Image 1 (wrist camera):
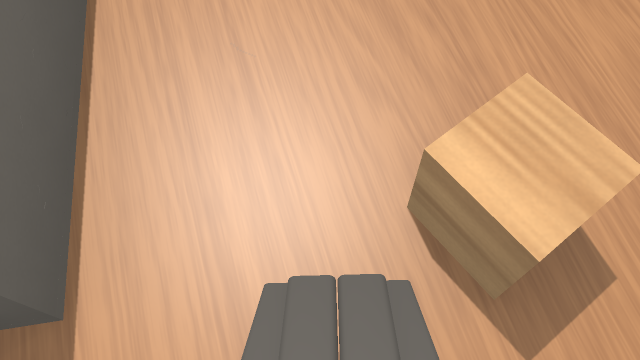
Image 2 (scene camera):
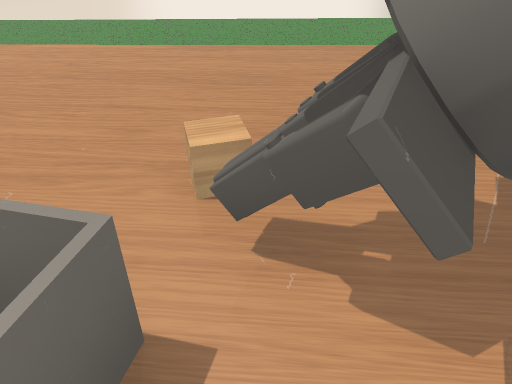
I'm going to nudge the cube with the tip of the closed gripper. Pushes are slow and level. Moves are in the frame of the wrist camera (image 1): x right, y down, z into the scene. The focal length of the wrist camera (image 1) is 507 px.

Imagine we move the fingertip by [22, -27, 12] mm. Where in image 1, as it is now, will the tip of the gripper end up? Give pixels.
[454, 153]

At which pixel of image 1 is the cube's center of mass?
[509, 190]

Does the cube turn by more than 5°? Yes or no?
Yes

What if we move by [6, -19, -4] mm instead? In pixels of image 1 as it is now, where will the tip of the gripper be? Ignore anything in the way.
[379, 205]
